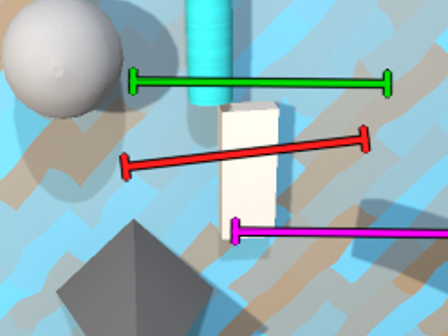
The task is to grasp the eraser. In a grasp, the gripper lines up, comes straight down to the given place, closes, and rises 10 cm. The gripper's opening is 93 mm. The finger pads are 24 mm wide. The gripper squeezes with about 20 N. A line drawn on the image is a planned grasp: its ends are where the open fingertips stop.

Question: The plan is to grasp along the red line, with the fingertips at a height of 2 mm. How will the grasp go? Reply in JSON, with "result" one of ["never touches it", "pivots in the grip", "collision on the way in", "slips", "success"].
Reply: {"result": "success"}
